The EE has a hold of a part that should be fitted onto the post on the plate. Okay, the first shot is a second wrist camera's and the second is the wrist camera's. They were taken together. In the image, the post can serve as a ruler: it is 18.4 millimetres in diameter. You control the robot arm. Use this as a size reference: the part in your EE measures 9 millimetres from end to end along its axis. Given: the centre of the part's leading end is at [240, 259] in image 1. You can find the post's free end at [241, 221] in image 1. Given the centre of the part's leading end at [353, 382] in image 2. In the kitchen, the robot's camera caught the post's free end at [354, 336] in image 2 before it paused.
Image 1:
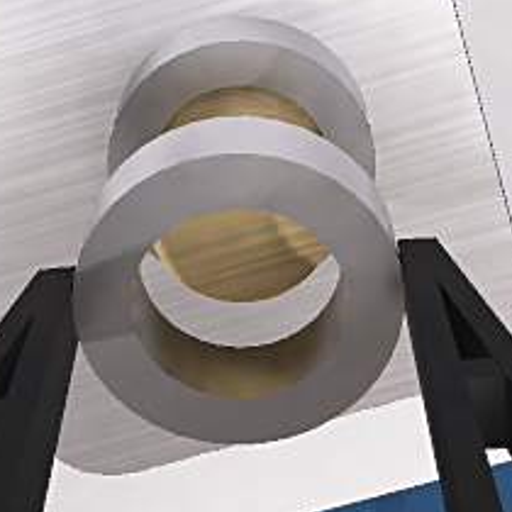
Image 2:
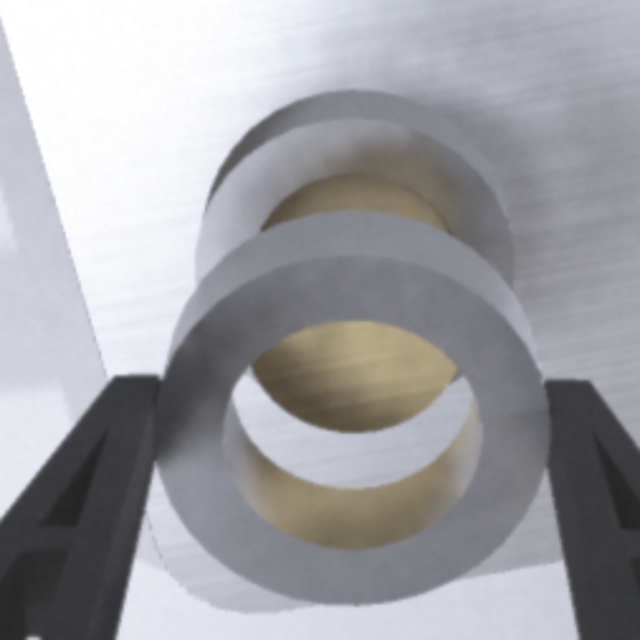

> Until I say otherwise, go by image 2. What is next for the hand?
It's lined up and straight, so slide it straight on.
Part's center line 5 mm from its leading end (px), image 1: [240, 285]
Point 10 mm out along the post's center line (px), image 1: [240, 269]
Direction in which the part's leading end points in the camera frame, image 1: [-0.04, -0.37, 0.93]
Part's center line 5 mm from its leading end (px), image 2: [353, 413]
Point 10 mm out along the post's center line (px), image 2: [353, 393]
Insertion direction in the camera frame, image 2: [-0.05, -0.37, 0.93]
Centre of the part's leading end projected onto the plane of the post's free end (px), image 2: [354, 336]
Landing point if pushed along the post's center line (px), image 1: [241, 221]
